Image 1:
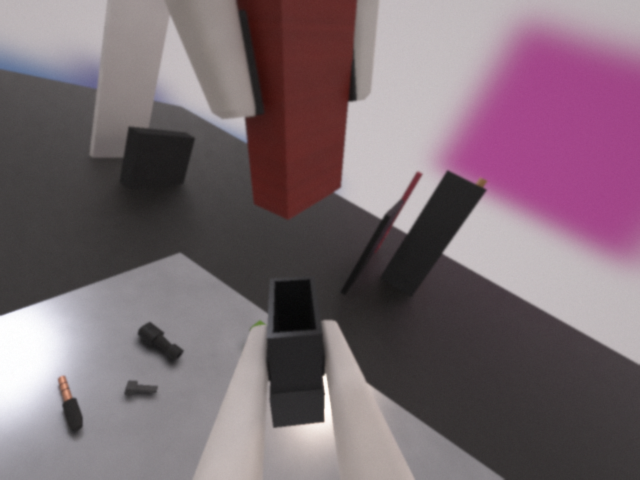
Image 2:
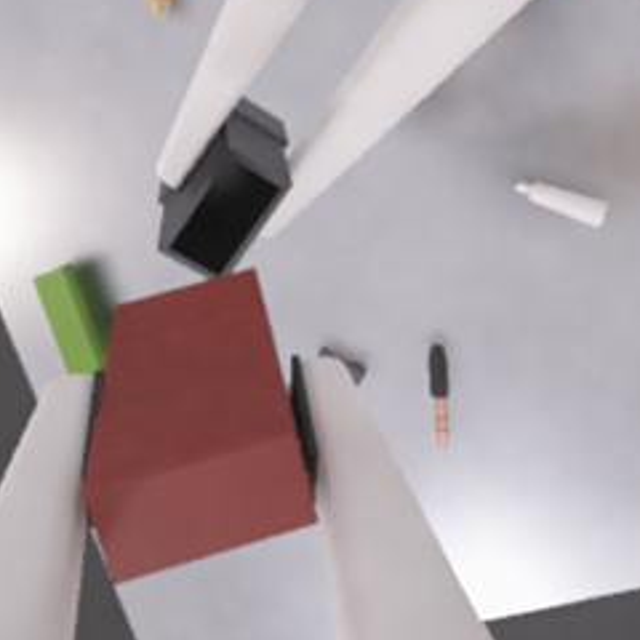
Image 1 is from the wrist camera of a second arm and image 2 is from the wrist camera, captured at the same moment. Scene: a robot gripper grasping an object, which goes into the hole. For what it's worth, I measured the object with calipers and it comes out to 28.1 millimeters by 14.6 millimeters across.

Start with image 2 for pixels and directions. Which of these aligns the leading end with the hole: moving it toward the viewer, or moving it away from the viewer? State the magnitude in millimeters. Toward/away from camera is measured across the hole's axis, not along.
3 mm toward
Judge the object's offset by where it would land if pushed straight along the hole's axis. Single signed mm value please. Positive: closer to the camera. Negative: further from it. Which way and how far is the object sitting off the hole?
-3
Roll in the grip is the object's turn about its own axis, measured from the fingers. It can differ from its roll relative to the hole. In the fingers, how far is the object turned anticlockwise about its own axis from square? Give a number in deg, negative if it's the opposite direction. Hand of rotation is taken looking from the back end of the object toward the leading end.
+13
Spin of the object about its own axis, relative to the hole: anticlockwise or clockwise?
Clockwise
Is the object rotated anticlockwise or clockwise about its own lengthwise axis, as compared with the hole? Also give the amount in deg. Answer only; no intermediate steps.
43° clockwise
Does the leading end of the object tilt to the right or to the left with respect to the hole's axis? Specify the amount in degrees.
2° left
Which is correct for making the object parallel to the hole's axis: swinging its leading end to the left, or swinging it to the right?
Right
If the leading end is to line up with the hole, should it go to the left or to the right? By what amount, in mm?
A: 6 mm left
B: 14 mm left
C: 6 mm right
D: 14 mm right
C
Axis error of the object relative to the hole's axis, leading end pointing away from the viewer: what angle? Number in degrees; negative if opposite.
+5
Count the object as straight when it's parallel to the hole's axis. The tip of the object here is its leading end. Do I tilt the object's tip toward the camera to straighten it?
Yes.
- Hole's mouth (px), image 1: [293, 303]
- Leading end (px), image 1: [299, 196]
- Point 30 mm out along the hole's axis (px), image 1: [290, 237]
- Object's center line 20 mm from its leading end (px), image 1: [299, 136]
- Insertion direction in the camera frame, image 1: [-0.01, 0.86, 0.51]
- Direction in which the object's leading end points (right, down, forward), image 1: [-0.04, 0.81, 0.59]
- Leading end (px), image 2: [196, 317]
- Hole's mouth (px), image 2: [224, 218]
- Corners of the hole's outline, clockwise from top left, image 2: [230, 156], [282, 188], [219, 277], [167, 248]
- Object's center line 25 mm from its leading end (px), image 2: [198, 382]
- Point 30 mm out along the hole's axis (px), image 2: [226, 275]
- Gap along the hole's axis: 42 mm
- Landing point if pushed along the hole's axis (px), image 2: [199, 229]
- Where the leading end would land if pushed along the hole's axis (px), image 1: [302, 292]
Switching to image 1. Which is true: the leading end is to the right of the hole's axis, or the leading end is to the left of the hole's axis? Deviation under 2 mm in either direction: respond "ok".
Right
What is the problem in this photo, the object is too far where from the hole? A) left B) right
B
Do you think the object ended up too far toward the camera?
No
